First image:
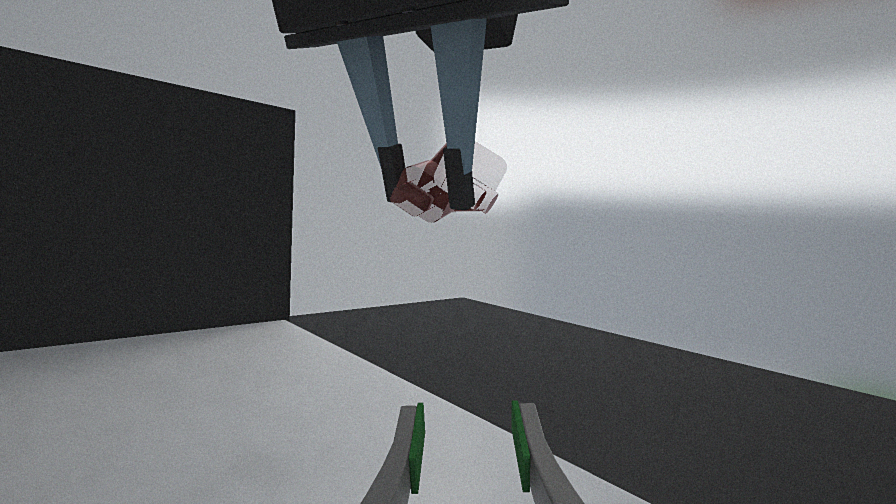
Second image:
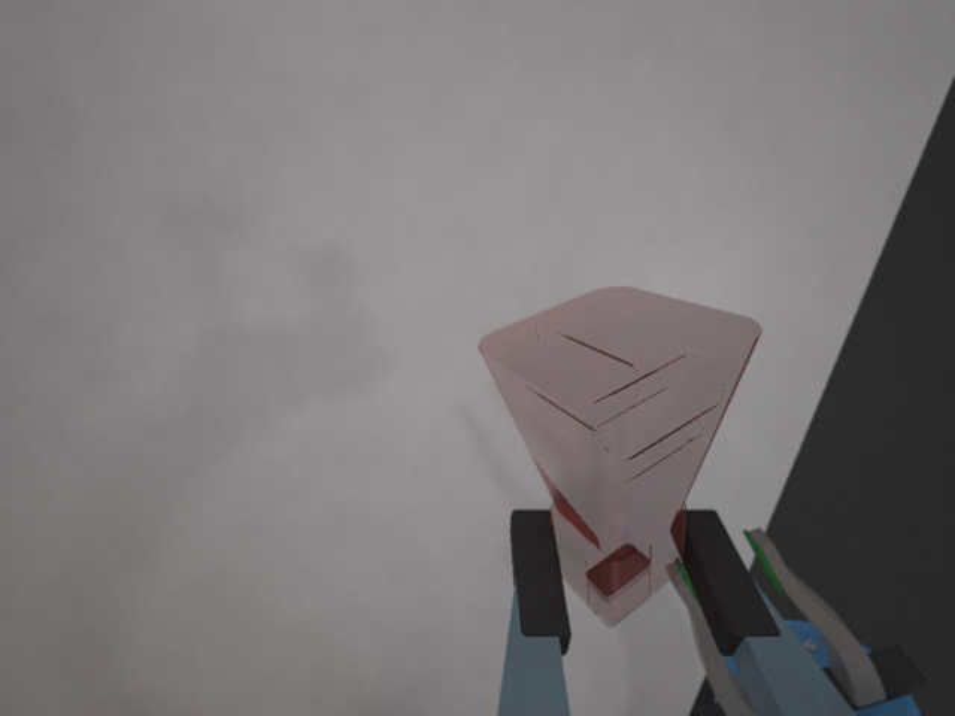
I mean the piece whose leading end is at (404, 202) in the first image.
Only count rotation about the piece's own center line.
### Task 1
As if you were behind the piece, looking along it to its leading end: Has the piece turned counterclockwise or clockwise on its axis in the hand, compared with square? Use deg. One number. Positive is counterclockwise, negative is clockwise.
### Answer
30
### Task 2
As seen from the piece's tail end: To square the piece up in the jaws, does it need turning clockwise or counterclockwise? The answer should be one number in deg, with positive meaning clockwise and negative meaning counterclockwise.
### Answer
30
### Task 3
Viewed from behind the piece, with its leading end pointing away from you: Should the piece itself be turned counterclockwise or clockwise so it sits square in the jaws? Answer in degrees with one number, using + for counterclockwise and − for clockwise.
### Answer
-30
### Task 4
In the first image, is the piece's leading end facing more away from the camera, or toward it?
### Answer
toward
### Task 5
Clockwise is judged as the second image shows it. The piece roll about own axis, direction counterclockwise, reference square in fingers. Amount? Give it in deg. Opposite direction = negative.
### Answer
30
